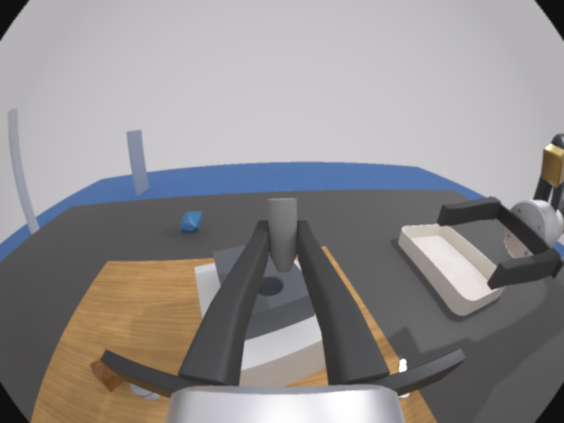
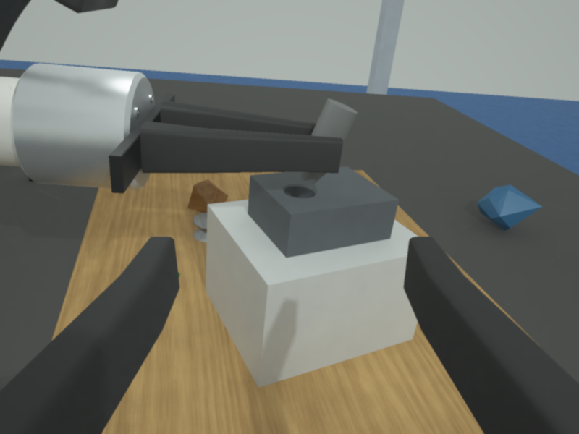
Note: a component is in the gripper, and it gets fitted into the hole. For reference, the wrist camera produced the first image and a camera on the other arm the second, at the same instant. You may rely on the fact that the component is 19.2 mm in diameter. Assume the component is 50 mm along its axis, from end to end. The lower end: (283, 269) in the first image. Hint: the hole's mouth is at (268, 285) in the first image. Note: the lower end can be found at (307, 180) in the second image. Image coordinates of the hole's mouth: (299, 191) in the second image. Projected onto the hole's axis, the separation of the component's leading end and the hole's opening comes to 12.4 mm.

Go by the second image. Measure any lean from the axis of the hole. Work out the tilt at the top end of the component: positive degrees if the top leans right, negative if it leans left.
+17°
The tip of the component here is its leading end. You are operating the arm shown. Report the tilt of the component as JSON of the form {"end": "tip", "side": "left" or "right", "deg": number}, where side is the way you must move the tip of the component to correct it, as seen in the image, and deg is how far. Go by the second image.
{"end": "tip", "side": "right", "deg": 17}
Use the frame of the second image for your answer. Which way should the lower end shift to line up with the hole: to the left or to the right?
left
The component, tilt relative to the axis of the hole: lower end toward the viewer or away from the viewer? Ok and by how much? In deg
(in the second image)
toward, 4°
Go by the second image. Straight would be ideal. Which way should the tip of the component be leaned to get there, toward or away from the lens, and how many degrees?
Away from the lens, 4°
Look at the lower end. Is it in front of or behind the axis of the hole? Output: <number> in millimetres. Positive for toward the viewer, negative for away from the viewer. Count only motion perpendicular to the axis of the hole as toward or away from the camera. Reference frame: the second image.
11
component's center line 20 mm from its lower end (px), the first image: (283, 242)
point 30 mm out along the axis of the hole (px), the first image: (266, 252)
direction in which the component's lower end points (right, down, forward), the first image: [0.02, 0.99, 0.11]
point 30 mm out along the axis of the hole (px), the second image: (304, 147)
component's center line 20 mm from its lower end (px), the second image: (321, 151)
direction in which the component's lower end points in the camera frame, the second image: [-0.39, 0.84, 0.38]
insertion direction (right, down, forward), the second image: [-0.10, 0.89, 0.44]
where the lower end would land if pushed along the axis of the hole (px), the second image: (305, 198)
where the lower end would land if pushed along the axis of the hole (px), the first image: (283, 282)
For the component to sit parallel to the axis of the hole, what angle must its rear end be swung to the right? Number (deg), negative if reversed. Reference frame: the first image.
1
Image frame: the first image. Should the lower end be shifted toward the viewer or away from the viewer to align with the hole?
toward
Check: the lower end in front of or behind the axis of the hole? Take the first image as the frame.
behind
